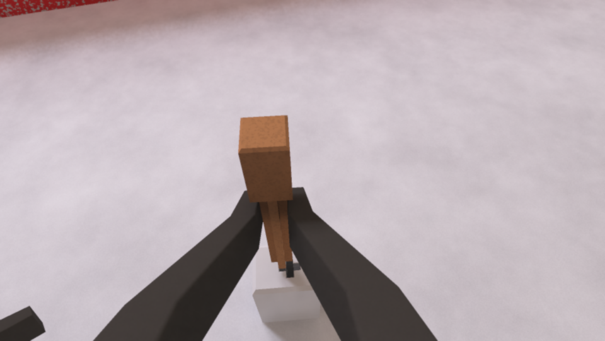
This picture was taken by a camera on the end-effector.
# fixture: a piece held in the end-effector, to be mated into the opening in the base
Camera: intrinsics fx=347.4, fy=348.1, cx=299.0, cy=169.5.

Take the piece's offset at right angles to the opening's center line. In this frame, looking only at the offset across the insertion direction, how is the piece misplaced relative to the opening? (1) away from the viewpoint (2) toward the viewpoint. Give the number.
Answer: 1

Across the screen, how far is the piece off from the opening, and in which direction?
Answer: 3 mm to the left

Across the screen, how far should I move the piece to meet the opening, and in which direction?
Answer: 3 mm to the right

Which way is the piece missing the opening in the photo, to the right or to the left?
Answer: It's missing it to the left.
